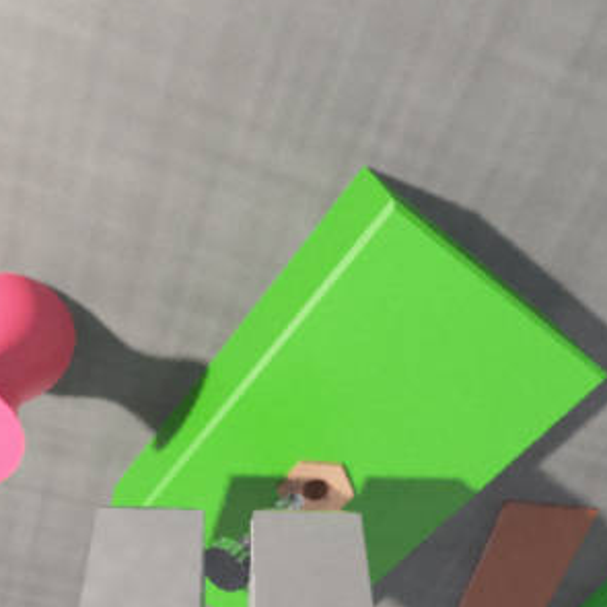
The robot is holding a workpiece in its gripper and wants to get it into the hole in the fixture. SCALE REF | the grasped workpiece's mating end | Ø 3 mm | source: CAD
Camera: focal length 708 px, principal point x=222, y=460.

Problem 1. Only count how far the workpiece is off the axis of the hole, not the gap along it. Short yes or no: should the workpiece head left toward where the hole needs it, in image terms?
No
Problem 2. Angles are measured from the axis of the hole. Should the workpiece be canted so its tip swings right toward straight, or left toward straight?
Left
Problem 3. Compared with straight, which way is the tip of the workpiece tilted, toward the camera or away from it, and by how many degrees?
Away from the camera, 12.9°
